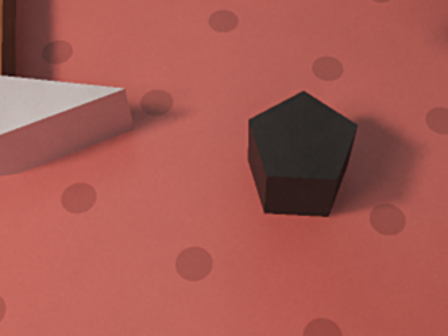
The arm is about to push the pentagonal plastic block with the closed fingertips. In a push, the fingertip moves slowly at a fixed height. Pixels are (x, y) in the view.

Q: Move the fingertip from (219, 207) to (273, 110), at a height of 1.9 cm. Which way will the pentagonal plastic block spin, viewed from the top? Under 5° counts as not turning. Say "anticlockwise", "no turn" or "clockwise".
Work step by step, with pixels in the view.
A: In the view, it goes mostly up.
The center of mass is at (299, 157). Projected to the push's height, it's at (301, 149).
The push's line passes left of the center of mass.
Pushing up, left of the center of mass, turns it clockwise.
Answer: clockwise
